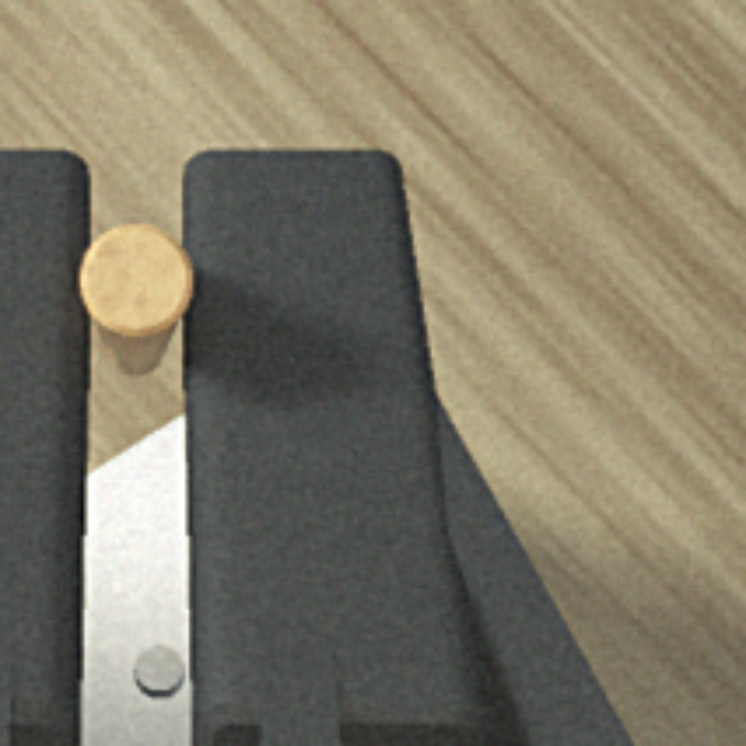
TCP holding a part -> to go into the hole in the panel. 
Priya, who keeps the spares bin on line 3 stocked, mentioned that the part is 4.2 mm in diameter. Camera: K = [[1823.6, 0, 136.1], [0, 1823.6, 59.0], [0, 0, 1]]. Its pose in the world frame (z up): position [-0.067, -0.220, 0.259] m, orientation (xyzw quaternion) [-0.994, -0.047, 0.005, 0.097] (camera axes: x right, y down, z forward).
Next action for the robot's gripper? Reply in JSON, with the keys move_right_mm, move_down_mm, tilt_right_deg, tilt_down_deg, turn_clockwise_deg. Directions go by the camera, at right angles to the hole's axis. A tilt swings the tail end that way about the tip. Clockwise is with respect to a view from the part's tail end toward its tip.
{"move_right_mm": 2.2, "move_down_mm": 28.4, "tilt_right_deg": 0, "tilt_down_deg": 0, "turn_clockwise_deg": 0}
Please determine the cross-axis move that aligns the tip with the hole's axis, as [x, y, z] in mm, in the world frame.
[4.9, -28.0, 0.0]
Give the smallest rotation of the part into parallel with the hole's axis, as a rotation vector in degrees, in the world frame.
[0, 0, 0]
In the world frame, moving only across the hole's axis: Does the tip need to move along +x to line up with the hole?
Yes
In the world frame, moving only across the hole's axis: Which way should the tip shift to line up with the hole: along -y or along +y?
-y
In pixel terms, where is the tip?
(136, 347)
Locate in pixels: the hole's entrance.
(159, 672)
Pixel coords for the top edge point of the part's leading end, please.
(136, 319)
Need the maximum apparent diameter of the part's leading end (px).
57
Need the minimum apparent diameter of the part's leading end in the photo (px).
56
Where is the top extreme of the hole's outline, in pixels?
(159, 644)
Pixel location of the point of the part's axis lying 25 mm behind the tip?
(136, 332)
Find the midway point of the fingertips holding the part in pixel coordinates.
(136, 221)
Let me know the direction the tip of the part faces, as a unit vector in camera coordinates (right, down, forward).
[0.00, 0.19, 0.98]
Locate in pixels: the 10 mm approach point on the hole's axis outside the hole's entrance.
(161, 687)
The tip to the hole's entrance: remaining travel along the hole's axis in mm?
Unclear when looking along the axis: roughly 33 to 52 mm. A side view would settle it.
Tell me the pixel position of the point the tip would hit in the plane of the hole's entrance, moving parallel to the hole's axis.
(136, 364)
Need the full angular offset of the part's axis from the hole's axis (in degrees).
0
